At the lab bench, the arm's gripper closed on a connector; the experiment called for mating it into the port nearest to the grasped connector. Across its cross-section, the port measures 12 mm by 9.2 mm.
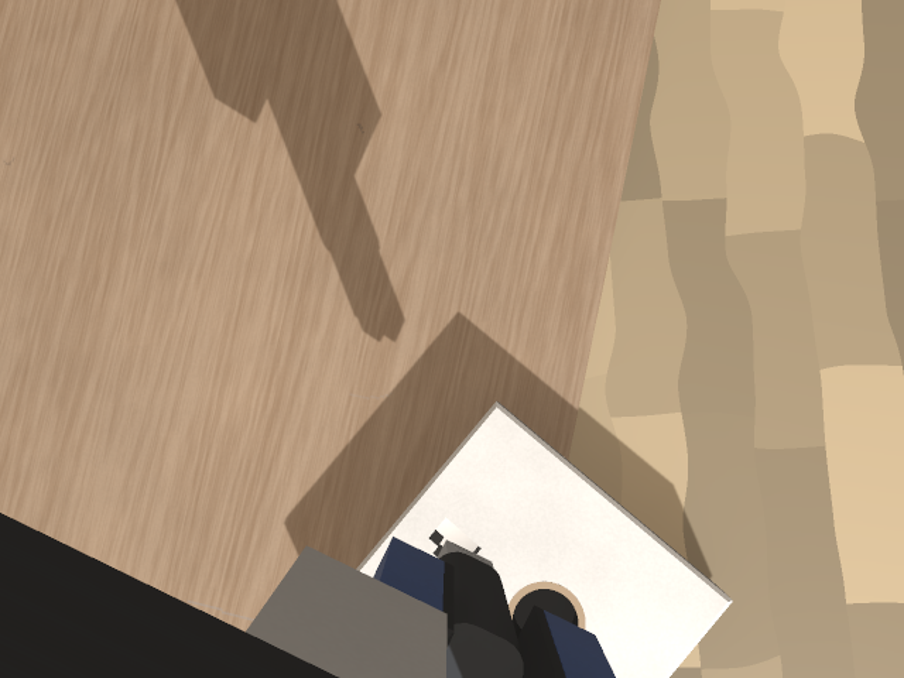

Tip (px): [462, 563]
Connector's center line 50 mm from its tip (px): [473, 649]
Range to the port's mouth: 21.0 cm

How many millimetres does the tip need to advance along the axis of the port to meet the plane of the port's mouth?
Unclear when looking along the axis: roughly 20 to 42 mm. A side view would help.
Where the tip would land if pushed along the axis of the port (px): [469, 546]
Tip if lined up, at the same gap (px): [446, 560]

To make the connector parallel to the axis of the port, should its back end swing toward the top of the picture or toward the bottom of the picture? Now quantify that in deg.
Up, 5 deg

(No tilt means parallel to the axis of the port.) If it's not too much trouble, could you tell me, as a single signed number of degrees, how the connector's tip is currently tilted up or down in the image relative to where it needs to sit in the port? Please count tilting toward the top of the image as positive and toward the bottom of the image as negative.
+5°

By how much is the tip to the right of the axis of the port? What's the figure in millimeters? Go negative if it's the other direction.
+4

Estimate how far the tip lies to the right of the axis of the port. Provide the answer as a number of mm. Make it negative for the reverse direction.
+4

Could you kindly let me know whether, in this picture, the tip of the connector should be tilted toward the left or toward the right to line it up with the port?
The tip should be tilted toward the right.

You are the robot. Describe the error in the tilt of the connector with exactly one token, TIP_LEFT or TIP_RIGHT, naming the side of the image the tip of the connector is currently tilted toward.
TIP_LEFT

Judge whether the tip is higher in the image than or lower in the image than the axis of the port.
Lower

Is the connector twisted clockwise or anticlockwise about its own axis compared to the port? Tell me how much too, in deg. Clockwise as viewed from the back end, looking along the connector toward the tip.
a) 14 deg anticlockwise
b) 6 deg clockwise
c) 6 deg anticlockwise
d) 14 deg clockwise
a

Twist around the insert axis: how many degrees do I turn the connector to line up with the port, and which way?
14°, clockwise
